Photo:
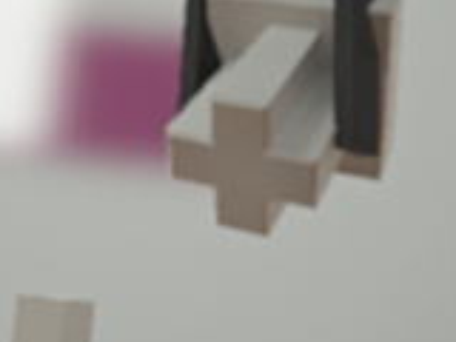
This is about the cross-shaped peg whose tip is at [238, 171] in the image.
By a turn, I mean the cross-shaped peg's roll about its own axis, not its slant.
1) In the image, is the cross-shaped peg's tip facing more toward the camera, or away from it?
toward

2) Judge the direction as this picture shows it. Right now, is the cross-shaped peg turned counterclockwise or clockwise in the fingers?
clockwise

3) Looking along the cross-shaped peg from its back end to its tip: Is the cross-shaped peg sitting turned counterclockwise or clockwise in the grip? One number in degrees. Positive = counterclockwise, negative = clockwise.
+17

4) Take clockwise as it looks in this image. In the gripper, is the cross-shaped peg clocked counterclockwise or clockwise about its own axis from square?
clockwise

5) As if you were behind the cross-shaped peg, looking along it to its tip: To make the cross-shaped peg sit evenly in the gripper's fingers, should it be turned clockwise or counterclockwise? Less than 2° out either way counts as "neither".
clockwise
